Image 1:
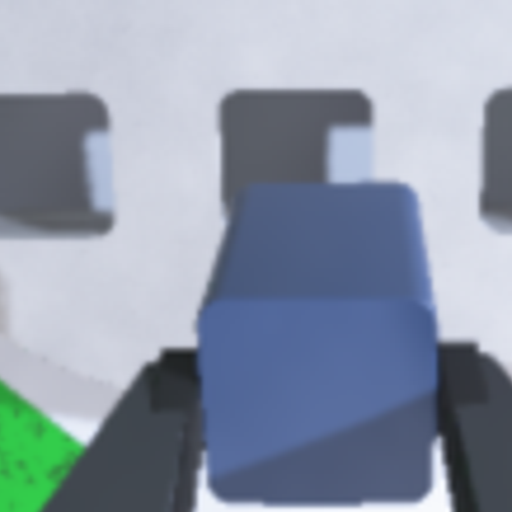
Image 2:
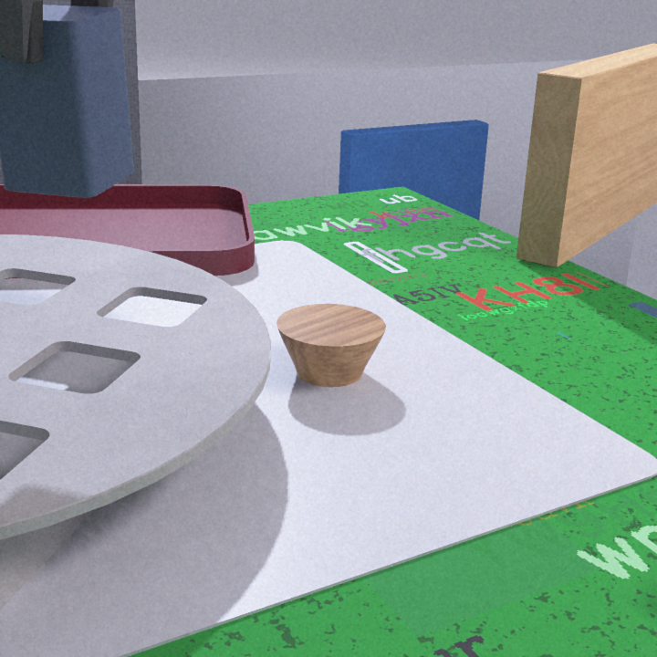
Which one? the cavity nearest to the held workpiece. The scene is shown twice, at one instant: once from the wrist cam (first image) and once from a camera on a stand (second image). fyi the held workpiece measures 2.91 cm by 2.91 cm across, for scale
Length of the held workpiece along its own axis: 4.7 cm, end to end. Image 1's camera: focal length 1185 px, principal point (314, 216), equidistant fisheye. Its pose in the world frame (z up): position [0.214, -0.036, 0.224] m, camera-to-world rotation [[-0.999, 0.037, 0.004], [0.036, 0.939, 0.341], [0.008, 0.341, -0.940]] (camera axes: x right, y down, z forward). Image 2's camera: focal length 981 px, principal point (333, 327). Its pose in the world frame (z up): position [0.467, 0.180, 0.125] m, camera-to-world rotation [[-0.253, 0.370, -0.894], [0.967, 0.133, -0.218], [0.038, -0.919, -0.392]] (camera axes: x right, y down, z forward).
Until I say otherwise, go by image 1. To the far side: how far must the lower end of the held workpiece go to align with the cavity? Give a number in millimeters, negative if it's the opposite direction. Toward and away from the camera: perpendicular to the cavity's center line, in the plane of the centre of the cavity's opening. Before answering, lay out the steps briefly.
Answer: Image 1: tip at (327, 268), cavity at (296, 164)
Image 2: tip at (71, 180), cavity at (76, 366)
Let g be the gap along the axis, d the offset away from image 1's camera, and s the offset to the right in image 1
s ≈ 5.3 mm
In image 1 it looks 16.7 mm out along the axis: 0.3 g + 0.95 d - 0.03 s = 16.7
In image 2 it looks 54.5 mm out along the axis: 0.91 g - 0.22 d + 0.36 s = 54.5
Solving: g = 57.7 mm, d = -0.5 mm
So: 0.5
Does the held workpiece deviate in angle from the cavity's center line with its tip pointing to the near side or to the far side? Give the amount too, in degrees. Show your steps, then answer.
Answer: Tip at (327, 268)
30 mm back along its center line: (322, 348)
If it were straight, that would be at (331, 352)
The difference has a component of 4.6 px to the near side
At about 6.55 px/mm, that's 4.6 / 6.55 = 0.7 mm
Its back end leans asin(0.7 / 30) = 1° that way, so its tip points to the far side
So: 1 degree to the far side
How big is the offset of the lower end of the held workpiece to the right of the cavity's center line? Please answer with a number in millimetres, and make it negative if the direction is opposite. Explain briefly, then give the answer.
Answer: Tip at (327, 268), cavity at (296, 164)
Gap along the axis ≈ 57.9 mm
Pushed straight in, it lands at (322, 161)
Its miss has a component of 25.8 px right
Scale that way ≈ 4.86 px/mm
Offset = 25.8 / 4.86 = 5.3 mm
So: 5.3
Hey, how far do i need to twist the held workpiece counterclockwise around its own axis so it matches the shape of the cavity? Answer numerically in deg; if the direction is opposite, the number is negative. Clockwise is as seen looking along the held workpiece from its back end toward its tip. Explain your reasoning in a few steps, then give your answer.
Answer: Across its tip, its midline runs from (236, 269) to (418, 268)
Matched to the cavity, that would run from (236, 268) to (418, 269)
So it's rolled about 1° counterclockwise
So: -1
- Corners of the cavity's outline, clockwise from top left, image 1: (216, 89), (374, 87), (373, 235), (221, 237)
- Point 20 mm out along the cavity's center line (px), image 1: (295, 195)
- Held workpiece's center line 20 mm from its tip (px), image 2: (63, 112)
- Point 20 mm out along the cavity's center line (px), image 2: (71, 306)
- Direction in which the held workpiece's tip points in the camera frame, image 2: [0.00, 0.91, 0.42]
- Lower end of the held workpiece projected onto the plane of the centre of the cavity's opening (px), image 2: (83, 359)
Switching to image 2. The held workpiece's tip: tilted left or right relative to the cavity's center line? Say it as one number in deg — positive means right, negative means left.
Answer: 2
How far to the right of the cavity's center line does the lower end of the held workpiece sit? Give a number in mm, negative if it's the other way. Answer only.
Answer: 2.3
